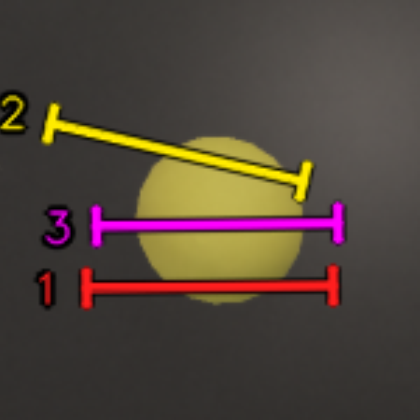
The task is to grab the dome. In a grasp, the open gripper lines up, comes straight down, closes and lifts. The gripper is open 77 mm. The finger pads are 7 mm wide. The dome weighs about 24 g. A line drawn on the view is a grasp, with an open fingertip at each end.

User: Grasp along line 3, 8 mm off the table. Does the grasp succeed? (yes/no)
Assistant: yes
